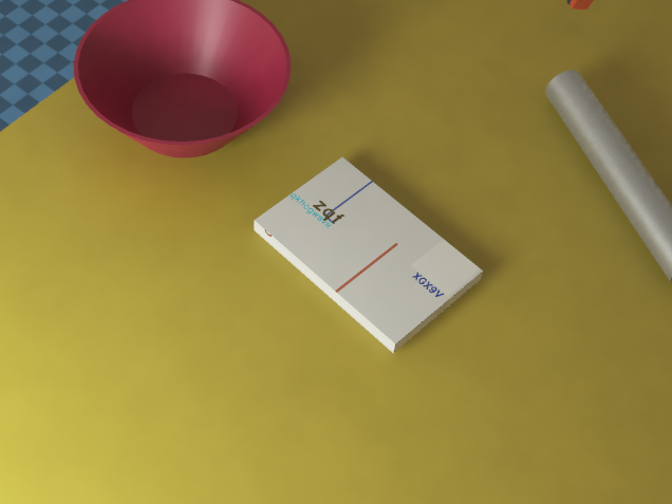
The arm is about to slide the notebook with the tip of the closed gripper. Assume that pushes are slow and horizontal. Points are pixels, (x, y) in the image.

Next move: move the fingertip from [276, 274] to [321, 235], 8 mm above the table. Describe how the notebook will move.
It slides, and turns clockwise by about 20° (seen from above).
